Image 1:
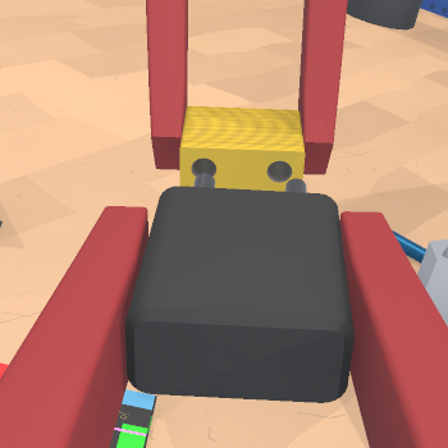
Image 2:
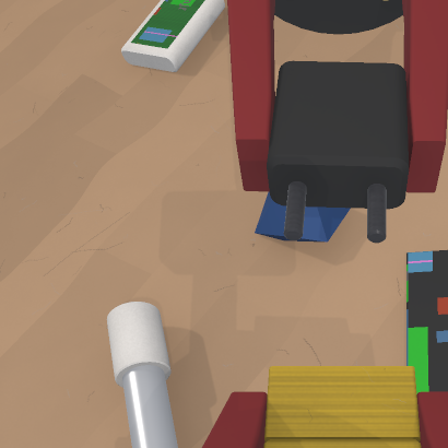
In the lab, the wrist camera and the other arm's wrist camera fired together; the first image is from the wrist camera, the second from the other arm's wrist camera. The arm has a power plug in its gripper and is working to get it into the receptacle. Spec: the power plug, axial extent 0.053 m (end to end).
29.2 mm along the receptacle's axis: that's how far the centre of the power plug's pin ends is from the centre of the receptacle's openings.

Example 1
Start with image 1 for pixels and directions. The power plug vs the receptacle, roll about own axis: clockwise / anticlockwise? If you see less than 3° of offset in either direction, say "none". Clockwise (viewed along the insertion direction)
none

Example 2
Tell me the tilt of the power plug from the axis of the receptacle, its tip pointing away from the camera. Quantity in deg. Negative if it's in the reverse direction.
+2

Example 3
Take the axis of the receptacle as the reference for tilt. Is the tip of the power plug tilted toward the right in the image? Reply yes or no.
yes

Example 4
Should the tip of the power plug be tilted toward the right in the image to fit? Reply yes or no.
no

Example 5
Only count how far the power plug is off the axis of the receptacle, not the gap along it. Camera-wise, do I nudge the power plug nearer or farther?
farther
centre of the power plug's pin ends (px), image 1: (250, 183)
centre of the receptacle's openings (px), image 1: (241, 170)
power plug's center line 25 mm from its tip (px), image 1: (245, 252)
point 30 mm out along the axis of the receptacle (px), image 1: (240, 242)
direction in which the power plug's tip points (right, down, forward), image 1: [0.02, -0.44, 0.90]
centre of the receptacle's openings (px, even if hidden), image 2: (341, 380)
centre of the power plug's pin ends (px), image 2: (334, 237)
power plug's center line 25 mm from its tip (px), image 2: (338, 159)
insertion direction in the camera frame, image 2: [0.00, 0.82, -0.57]
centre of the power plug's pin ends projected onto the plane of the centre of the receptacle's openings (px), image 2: (334, 343)
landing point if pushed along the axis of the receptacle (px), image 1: (250, 119)
